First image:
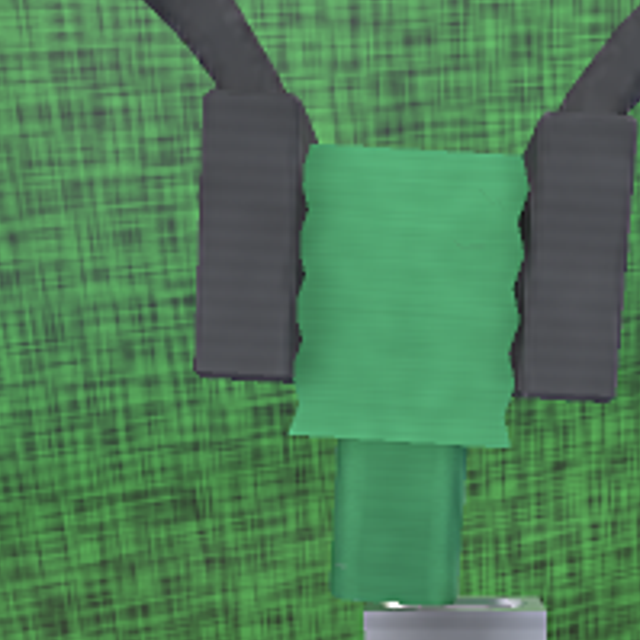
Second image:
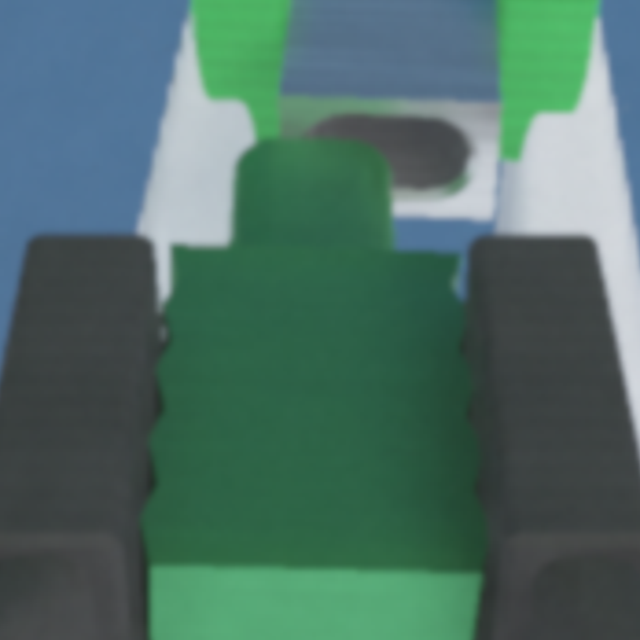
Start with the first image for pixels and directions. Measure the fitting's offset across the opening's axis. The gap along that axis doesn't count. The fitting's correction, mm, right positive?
5 mm
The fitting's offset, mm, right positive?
-5 mm
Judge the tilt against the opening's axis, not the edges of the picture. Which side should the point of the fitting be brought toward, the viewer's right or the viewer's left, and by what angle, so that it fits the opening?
The viewer's right, 4°
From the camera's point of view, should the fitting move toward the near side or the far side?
Toward the far side.
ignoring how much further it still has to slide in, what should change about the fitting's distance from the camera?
make it farther
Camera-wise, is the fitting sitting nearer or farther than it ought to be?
nearer
